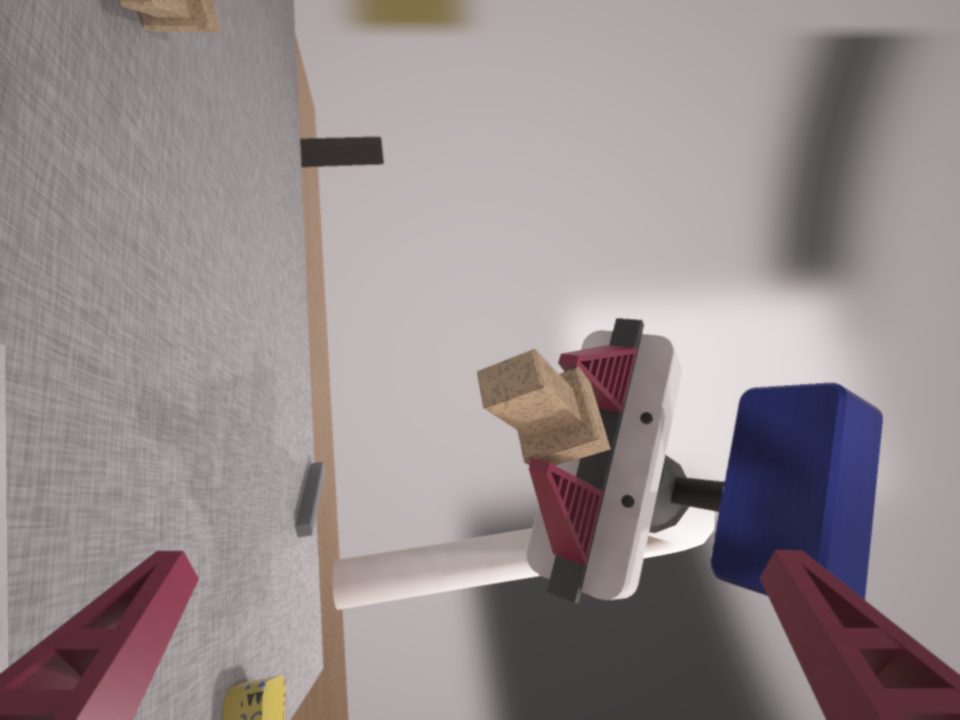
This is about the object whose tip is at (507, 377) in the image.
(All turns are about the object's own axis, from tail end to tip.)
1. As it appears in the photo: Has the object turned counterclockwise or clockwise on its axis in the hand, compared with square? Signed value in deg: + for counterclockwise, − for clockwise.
30
